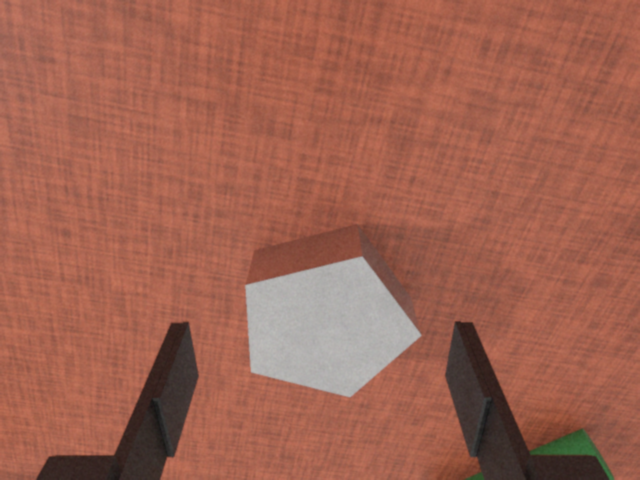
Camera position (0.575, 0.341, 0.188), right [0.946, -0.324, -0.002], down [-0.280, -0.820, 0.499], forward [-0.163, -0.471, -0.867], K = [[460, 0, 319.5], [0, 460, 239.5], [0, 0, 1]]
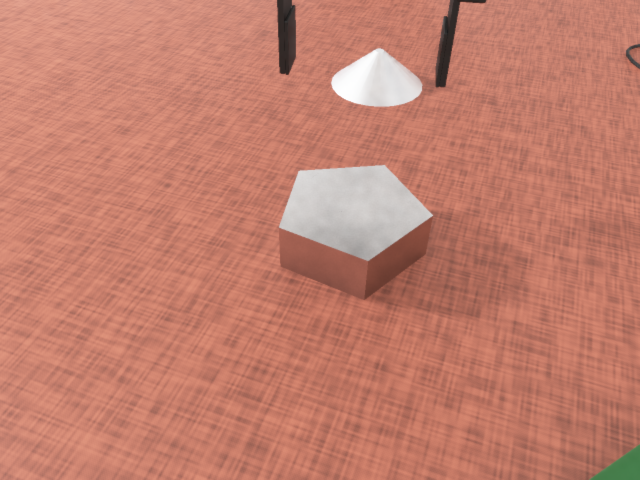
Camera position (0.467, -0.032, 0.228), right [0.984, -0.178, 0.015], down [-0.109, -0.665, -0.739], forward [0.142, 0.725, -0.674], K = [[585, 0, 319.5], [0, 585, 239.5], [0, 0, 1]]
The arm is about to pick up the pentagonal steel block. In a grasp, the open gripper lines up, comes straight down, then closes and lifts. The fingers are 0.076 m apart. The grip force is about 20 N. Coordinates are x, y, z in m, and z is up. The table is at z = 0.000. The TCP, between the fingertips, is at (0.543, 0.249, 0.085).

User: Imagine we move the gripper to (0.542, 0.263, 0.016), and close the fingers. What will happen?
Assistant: The fingers miss it, and close on air.

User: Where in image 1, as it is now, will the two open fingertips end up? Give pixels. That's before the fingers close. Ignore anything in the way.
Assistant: (215, 209) and (399, 208)

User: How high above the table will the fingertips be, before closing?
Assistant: 0.016 m

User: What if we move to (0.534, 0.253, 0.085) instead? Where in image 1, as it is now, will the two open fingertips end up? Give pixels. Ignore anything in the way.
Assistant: (159, 348) and (414, 348)

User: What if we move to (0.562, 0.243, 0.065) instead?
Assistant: (267, 305) and (493, 305)

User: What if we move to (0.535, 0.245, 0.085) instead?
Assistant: (174, 363) and (423, 363)

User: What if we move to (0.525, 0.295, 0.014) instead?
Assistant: (142, 150) and (336, 150)
